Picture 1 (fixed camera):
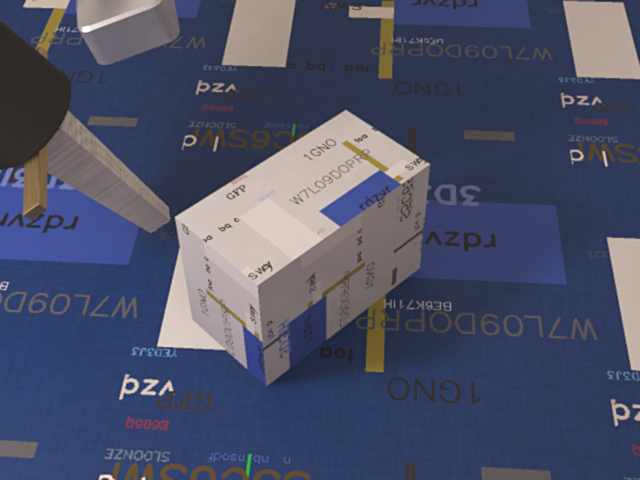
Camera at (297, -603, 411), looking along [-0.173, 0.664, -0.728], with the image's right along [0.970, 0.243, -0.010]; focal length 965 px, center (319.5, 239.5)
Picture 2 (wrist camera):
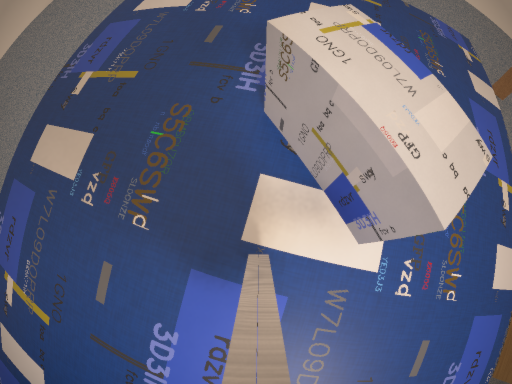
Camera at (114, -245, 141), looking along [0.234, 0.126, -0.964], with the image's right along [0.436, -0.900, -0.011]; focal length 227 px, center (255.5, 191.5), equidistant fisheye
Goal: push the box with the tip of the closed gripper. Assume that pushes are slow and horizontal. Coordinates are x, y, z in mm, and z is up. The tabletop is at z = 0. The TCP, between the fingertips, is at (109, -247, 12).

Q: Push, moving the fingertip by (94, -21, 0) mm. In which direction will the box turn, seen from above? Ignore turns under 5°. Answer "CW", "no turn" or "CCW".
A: no turn

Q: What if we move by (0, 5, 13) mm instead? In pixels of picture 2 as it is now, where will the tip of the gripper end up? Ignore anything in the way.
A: (248, 260)

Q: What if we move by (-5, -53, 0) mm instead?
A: (336, 306)
